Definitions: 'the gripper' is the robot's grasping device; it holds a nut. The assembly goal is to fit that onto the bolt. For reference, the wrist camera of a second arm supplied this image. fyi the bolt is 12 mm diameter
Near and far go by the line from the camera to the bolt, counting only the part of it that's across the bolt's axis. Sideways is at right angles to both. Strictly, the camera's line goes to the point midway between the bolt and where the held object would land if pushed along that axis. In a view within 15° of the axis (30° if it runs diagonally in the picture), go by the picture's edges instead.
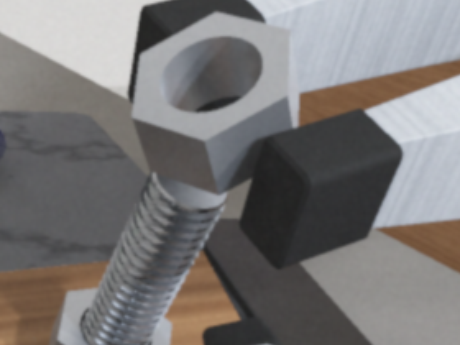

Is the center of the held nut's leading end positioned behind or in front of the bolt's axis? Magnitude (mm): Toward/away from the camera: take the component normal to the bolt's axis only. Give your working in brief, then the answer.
Leading end at (224, 132), bolt at (191, 180)
Gap along the axis ≈ 10.1 mm
Pushed straight on, it lands at (196, 188)
Its miss has a component of 4.9 px toward the viewer
Scale that way ≈ 4.46 px/mm
Offset = 4.9 / 4.46 = 1.1 mm
Answer: 1.1 mm in front
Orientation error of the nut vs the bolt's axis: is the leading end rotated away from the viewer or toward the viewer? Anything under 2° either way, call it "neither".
Away
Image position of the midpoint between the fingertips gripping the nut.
(206, 135)
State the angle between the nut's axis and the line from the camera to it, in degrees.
46
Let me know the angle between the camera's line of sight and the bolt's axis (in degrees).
53
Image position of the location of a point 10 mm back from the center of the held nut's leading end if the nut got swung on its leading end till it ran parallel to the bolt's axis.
(256, 70)
